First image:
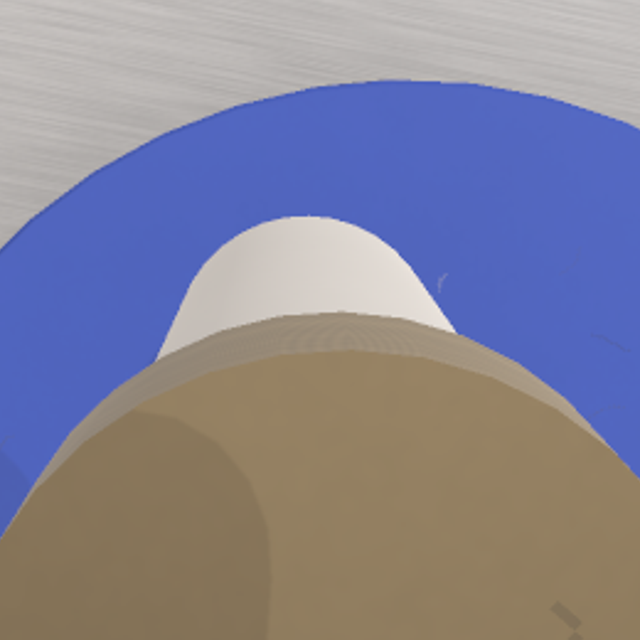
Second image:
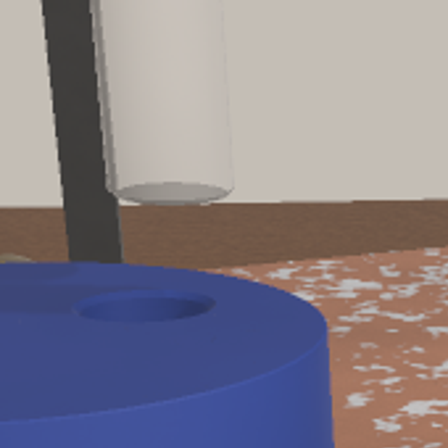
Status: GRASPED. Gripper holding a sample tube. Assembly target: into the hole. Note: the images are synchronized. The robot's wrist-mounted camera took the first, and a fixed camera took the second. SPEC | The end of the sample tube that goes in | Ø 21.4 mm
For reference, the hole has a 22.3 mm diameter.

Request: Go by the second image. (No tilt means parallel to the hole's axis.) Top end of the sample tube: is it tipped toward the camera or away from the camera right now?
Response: toward
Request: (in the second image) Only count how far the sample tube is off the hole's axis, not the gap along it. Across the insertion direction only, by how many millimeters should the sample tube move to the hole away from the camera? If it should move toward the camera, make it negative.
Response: -1.7 mm
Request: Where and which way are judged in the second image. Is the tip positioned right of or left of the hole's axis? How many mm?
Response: right, 6.3 mm
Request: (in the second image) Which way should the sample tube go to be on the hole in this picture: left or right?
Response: left
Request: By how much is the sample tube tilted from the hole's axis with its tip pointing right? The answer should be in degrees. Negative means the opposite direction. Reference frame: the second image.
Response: -0.5
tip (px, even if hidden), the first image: [306, 349]
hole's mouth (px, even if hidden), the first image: [310, 389]
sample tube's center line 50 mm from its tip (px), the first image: [317, 478]
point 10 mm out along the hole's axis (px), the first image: [309, 408]
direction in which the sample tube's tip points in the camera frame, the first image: [-0.02, -0.29, 0.96]
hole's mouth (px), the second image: [144, 305]
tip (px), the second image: [172, 193]
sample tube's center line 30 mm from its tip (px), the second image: [158, 15]
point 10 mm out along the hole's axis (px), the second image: [139, 249]
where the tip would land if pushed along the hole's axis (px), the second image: [181, 302]
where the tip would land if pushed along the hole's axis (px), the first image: [309, 318]
